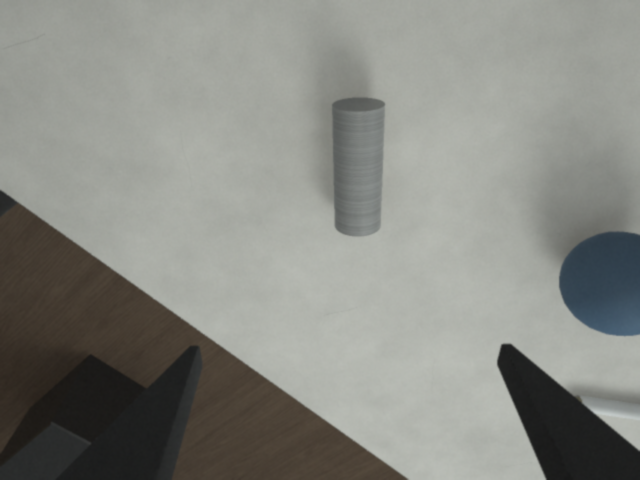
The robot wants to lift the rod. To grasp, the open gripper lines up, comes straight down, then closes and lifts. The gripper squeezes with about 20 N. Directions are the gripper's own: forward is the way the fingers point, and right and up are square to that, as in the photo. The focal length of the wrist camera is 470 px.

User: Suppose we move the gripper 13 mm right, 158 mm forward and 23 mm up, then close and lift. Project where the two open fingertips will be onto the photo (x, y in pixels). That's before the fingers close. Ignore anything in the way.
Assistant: (274, 134) and (440, 133)

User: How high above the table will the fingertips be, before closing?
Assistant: 5 mm

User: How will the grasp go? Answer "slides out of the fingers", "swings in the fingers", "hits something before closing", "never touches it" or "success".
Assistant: success

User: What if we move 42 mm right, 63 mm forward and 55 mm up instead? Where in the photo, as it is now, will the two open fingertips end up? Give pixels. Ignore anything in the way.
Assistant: (324, 131) and (579, 130)

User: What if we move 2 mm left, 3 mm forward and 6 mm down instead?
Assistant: (198, 362) and (485, 360)

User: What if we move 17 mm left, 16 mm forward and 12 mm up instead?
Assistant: (156, 296) and (441, 294)

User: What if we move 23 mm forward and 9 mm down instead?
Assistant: (217, 328) and (474, 327)

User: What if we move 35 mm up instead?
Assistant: (185, 266) and (522, 264)

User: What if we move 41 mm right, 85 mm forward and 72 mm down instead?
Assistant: (321, 339) and (496, 338)

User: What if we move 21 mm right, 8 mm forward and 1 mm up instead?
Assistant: (265, 335) and (551, 334)
